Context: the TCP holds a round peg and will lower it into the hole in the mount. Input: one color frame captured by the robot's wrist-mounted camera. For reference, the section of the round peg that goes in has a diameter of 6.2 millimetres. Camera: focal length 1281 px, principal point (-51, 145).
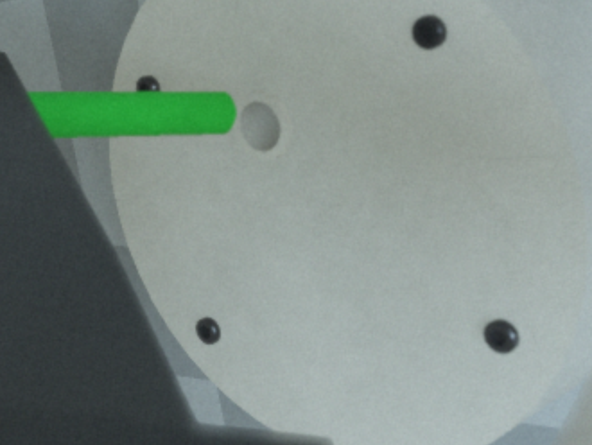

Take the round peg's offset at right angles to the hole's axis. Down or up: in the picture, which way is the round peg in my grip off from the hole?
up

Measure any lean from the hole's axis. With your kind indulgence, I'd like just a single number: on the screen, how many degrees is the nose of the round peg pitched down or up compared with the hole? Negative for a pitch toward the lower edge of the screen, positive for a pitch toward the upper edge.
-14°

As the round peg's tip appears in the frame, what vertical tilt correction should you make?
Tip tilted up

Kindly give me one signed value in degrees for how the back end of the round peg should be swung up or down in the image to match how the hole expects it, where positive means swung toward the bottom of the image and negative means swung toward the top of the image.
+14°

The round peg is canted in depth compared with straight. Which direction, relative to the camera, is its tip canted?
Toward the camera

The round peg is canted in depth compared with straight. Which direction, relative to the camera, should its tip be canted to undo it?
Away from the camera

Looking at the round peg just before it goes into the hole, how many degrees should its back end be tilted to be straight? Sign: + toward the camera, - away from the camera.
+6°

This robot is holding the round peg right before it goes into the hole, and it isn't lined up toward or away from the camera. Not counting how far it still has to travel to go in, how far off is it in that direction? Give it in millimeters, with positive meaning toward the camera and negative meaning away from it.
-1 mm

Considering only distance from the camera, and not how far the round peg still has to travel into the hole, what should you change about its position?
Move it closer to the camera
